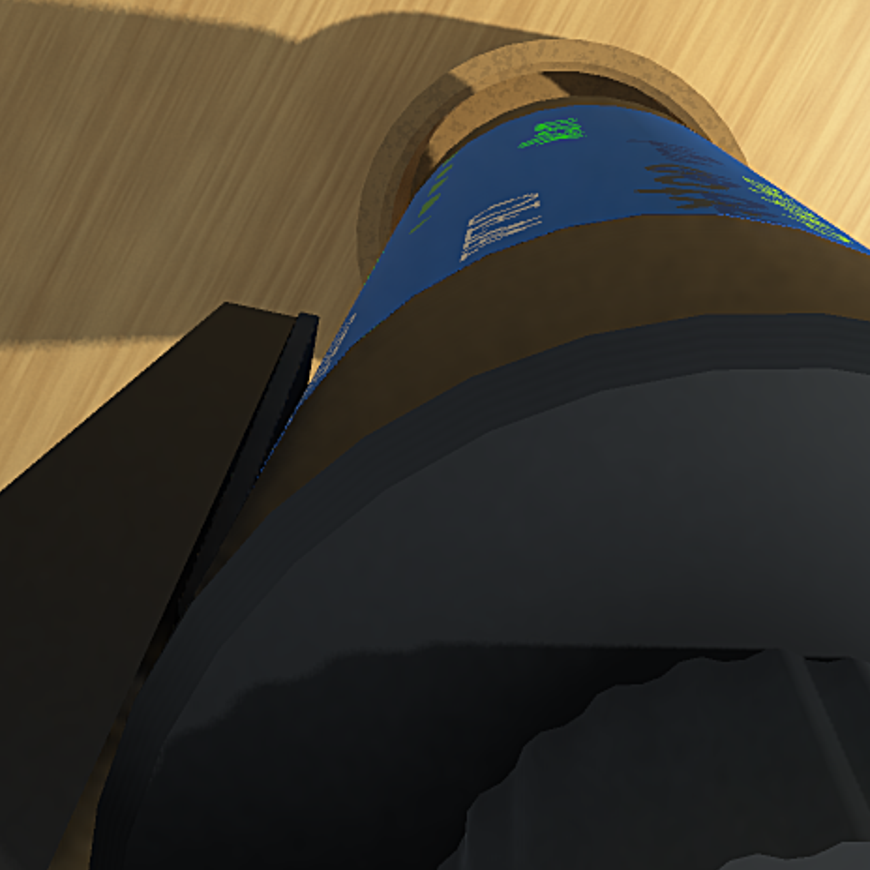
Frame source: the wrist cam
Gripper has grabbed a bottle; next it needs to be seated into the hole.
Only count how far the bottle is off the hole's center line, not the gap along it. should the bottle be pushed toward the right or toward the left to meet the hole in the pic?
toward the left
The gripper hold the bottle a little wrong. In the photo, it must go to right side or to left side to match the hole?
Left side
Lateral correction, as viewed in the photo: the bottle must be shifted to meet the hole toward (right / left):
Left
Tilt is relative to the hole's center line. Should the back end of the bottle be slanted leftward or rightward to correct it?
It should be slanted leftward.
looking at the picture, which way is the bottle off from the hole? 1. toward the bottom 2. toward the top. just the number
2
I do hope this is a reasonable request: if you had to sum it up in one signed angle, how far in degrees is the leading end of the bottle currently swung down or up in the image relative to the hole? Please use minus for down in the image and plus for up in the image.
+2°
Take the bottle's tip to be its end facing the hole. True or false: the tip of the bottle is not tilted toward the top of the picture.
False
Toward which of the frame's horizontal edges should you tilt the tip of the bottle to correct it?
Toward the bottom edge
